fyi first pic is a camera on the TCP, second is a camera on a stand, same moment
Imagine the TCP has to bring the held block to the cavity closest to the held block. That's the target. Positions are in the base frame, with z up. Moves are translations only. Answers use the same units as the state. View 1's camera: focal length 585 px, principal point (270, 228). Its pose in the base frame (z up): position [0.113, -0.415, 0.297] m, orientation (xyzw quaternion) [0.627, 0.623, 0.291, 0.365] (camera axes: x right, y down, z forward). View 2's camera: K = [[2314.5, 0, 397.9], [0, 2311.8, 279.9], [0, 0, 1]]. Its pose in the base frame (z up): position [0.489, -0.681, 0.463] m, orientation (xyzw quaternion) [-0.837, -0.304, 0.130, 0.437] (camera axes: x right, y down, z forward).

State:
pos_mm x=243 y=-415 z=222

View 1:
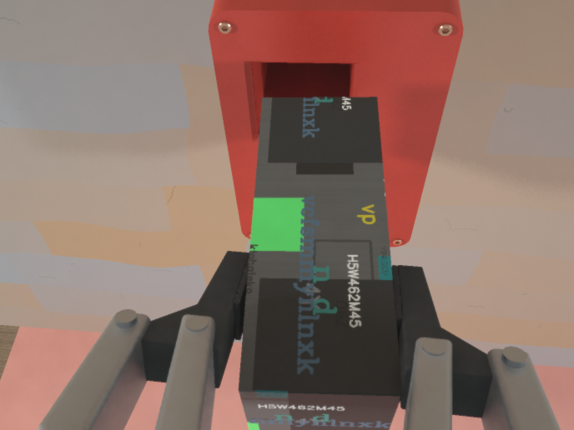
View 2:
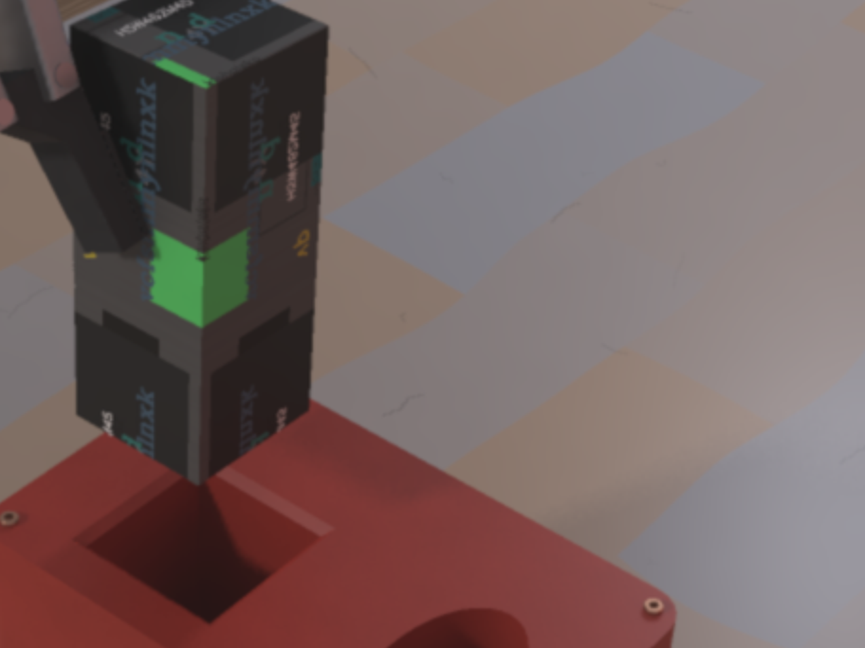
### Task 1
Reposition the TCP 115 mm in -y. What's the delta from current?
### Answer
x=0 y=-115 z=0
